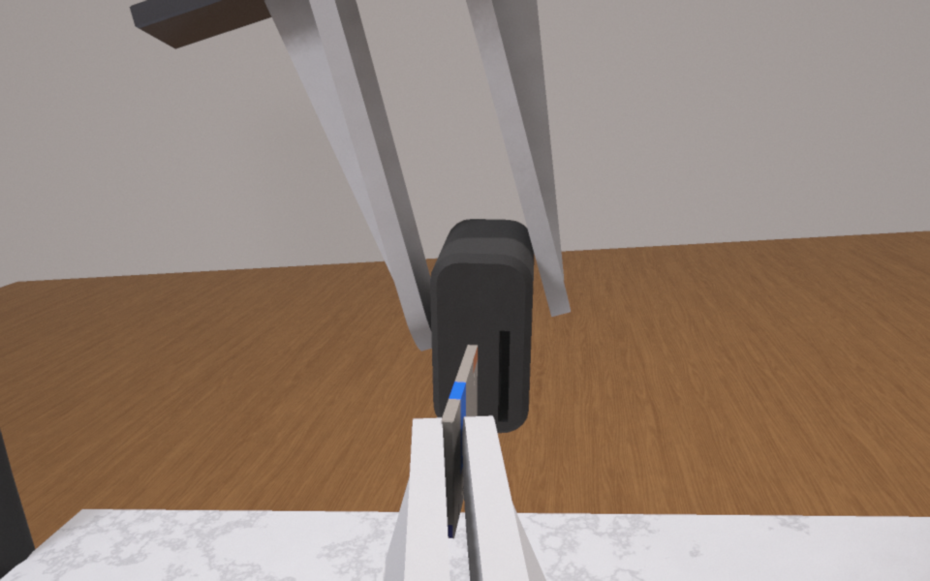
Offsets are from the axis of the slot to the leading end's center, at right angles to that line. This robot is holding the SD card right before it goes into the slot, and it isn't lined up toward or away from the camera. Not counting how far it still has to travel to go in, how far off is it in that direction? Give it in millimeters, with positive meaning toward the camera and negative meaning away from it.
+1.4 mm
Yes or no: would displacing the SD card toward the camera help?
No
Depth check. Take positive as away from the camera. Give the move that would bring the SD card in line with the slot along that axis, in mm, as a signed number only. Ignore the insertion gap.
+1.4
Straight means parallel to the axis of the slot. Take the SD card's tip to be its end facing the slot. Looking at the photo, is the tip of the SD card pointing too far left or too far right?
It's pointing too far right.
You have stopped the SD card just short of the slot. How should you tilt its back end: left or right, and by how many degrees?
Right, 2°
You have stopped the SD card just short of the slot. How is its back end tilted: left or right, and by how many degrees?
Left, 2°
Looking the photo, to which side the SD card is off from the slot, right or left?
Left
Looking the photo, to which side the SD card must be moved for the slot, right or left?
Right
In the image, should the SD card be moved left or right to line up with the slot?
Right
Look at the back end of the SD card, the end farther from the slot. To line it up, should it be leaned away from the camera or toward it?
Away
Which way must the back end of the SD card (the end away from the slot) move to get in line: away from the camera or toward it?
Away from the camera
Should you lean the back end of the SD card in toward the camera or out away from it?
away
